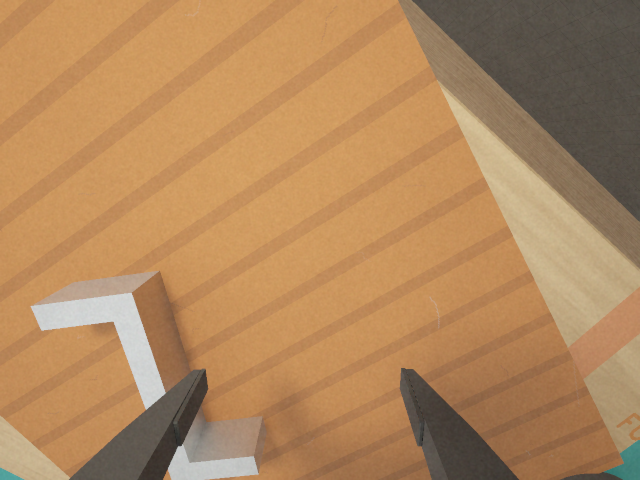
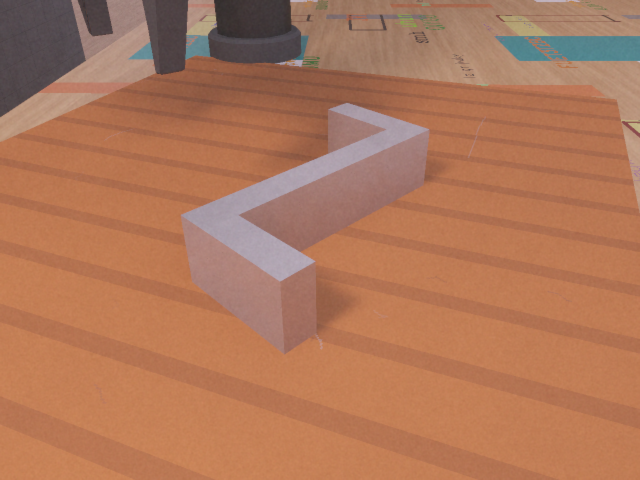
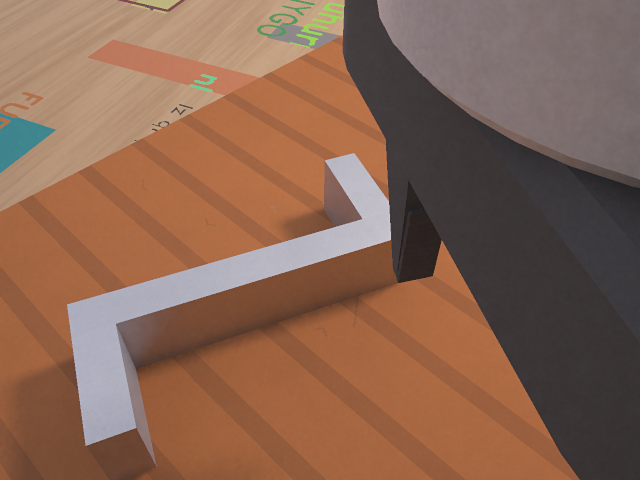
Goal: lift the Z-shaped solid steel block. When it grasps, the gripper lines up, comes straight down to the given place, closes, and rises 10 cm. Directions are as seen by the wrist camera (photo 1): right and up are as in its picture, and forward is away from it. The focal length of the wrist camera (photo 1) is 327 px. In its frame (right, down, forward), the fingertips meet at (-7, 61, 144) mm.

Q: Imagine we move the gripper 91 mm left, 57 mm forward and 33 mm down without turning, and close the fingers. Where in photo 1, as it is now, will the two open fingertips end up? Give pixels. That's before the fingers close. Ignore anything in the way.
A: (91, 393) and (229, 392)

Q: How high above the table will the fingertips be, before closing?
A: 26 mm

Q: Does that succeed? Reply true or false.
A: true

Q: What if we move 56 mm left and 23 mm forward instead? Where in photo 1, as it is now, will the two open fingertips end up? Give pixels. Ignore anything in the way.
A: (112, 359) and (278, 359)

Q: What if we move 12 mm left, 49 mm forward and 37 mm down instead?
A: (215, 405) and (358, 405)
